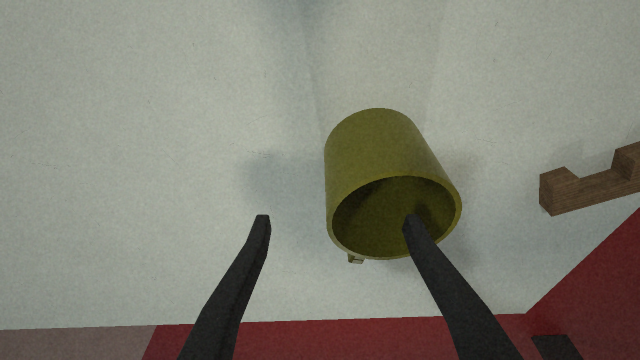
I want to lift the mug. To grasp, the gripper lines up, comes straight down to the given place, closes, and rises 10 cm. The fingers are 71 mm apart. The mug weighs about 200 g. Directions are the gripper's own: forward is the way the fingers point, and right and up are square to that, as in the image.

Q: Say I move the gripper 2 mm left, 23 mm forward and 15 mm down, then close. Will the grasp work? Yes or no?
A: Yes
